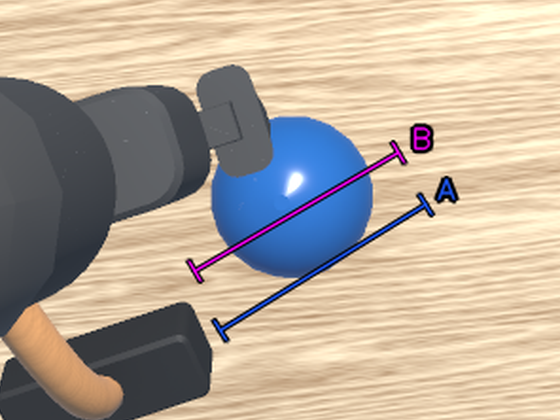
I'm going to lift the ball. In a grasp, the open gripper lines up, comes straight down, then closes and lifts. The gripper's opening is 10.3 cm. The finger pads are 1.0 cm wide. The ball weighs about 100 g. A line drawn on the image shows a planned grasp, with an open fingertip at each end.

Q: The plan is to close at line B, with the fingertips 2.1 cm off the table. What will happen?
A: It's held firmly, and lifts cleanly.
